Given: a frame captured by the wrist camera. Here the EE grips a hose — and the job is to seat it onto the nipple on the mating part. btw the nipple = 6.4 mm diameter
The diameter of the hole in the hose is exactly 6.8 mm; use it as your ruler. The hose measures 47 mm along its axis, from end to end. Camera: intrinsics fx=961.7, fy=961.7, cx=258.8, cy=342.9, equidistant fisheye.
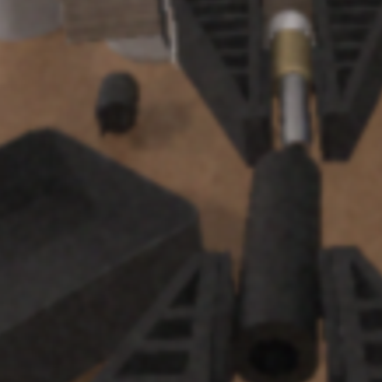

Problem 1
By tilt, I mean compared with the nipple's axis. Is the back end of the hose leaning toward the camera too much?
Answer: Yes
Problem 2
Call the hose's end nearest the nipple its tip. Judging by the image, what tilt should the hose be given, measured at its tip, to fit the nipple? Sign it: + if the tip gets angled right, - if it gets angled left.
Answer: -3°
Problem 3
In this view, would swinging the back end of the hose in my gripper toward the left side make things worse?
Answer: Yes
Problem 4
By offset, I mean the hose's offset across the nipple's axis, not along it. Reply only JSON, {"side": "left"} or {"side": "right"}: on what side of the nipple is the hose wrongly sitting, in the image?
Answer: {"side": "left"}
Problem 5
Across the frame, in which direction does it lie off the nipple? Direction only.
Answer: left
